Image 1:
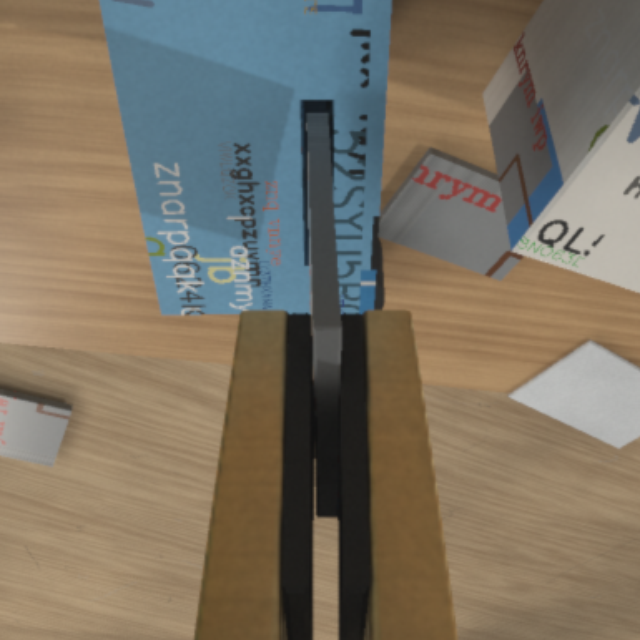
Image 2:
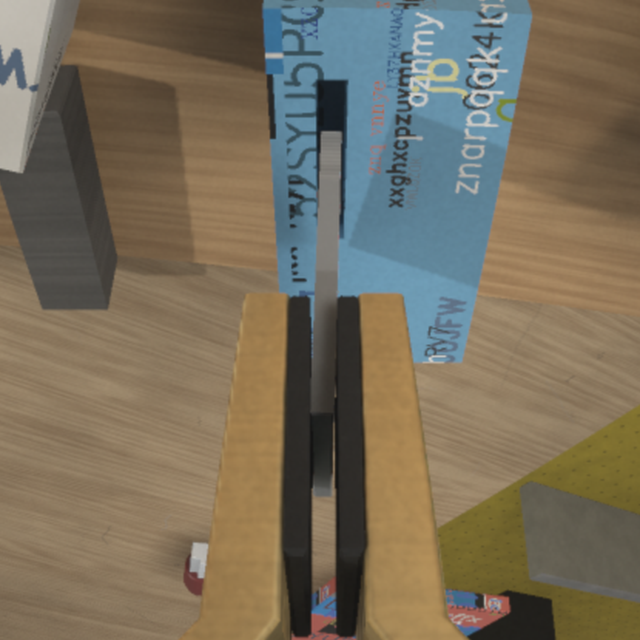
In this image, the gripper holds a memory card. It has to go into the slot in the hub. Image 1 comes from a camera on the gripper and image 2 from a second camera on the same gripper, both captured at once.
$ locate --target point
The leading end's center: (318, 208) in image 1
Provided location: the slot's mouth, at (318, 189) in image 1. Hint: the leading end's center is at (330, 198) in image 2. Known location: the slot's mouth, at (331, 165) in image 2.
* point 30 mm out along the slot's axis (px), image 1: (316, 415)
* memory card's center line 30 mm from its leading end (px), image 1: (326, 416)
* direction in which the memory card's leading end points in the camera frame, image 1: [-0.03, -0.74, 0.67]
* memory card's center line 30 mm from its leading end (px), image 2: (322, 442)
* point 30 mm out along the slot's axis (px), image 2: (332, 377)
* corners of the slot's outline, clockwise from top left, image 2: (315, 79), (348, 79), (344, 238), (316, 238)
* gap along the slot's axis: 4 mm
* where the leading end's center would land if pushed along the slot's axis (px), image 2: (330, 173)
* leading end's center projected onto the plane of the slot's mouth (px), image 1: (318, 181)

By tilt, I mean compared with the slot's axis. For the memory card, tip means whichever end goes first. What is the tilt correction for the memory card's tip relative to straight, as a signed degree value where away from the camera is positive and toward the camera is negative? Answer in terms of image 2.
+9°

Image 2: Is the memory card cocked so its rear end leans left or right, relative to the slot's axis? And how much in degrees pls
left, 2°

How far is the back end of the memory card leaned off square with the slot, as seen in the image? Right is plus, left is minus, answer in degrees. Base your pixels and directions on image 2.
-2°

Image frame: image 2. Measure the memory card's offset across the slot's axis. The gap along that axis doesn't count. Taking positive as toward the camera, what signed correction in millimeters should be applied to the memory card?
+1 mm

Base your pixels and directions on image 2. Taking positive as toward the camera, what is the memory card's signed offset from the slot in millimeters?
-1 mm
